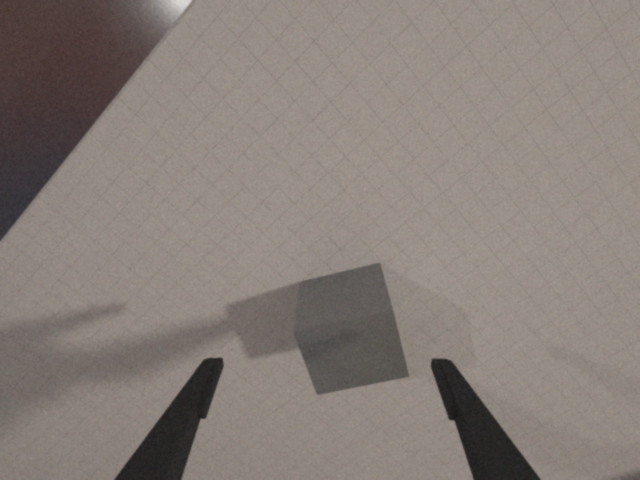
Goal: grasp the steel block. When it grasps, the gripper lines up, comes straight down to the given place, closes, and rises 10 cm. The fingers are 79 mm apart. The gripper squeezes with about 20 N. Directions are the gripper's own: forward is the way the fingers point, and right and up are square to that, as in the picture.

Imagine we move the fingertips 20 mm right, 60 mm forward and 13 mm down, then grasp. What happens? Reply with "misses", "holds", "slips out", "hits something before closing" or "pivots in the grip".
holds

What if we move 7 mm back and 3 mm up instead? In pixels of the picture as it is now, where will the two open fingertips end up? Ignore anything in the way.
(217, 367) and (436, 368)

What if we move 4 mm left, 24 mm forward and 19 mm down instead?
(232, 358) and (405, 359)

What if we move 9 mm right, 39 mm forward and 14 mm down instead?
(263, 329) and (426, 330)

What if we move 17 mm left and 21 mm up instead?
(171, 314) and (390, 315)

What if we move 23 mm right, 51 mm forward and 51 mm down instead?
(296, 369) and (439, 370)

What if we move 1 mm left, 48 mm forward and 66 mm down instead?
(254, 394) and (395, 395)

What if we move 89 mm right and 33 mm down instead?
(446, 425) and (639, 426)

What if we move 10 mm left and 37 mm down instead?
(209, 431) and (397, 432)
